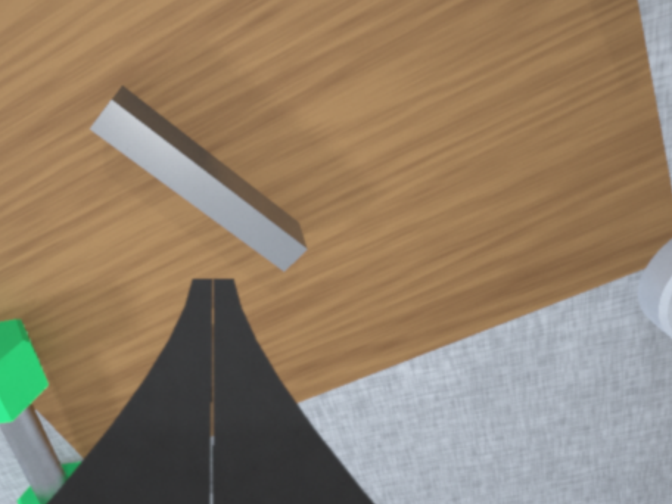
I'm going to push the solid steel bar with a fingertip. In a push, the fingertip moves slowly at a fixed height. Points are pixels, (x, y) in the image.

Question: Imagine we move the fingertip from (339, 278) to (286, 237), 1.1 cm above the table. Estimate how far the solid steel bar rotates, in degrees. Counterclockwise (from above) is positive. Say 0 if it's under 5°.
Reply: 0
